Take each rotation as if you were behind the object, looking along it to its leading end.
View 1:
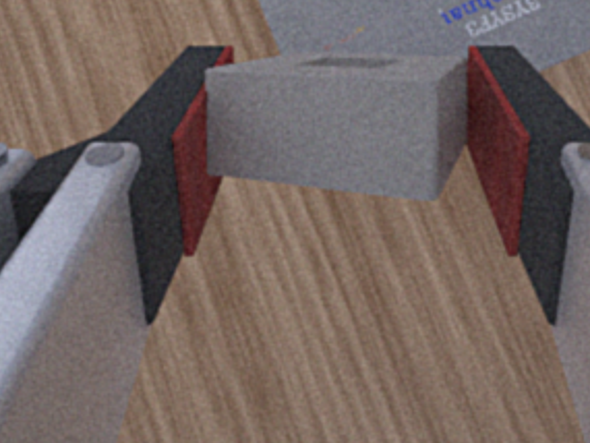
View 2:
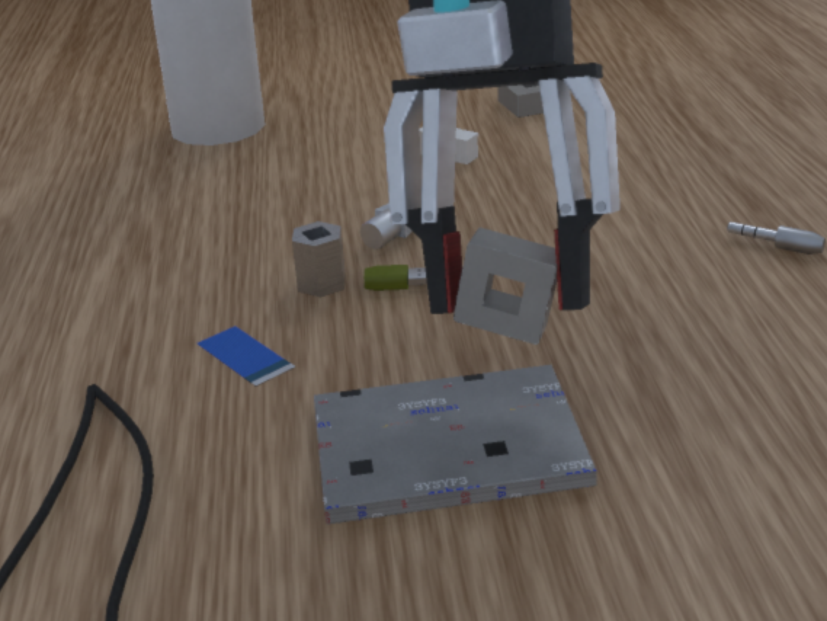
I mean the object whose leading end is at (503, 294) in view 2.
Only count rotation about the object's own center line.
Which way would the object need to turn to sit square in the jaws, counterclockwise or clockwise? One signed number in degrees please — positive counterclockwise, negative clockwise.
-19
